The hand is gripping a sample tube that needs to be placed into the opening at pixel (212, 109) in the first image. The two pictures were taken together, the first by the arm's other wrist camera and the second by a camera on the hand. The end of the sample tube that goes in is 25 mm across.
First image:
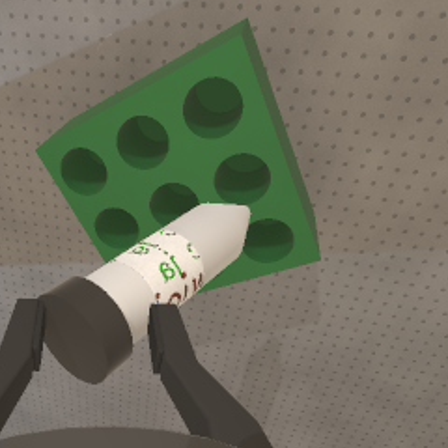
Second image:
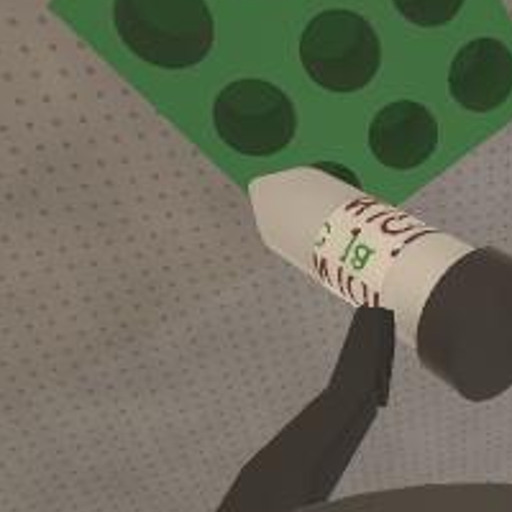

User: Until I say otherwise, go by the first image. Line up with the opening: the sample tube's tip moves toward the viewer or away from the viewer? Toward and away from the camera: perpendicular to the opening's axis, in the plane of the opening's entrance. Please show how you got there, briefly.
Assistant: The first image: tip at (243, 212), opening at (212, 109)
The second image: tip at (258, 187), opening at (326, 194)
Let g be the gap along the axis, d the offset away from the first image's camera, and s the offset to the right in the first image
s ≈ 22.6 mm
In the first image it looks 32.0 mm out along the axis: 0.27 g + 0.94 d - 0.18 s = 32.0
In the second image it looks -6.9 mm out along the axis: 0.44 g - 0.88 d - 0.16 s = -6.9
Solving: g = 44.0 mm, d = 25.7 mm
Answer: toward

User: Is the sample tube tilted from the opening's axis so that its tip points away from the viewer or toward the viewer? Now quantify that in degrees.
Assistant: toward, 3°

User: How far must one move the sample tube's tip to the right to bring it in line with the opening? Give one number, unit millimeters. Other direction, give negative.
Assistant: -22.6

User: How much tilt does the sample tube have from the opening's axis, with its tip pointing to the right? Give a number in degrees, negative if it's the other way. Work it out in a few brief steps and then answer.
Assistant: Tip at (243, 212)
50 mm back along its center line: (170, 266)
If it were straight, that would be at (234, 283)
The difference has a component of 66.9 px to the left
At about 3.05 px/mm, that's 66.9 / 3.05 = 21.9 mm
Its rear end leans asin(21.9 / 50) = 26° that way, so its tip points to the right
Answer: 26
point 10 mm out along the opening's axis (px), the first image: (209, 115)
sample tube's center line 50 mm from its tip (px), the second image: (362, 249)
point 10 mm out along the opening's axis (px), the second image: (330, 206)
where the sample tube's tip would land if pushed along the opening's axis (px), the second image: (251, 134)
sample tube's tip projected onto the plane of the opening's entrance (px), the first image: (248, 171)
